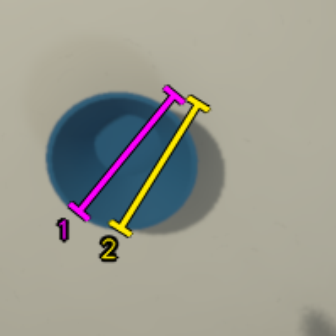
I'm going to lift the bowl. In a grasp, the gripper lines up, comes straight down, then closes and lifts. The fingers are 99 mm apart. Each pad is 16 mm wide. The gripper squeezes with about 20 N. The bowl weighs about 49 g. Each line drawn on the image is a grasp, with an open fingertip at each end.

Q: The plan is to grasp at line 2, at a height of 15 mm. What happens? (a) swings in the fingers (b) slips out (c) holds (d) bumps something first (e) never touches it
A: c
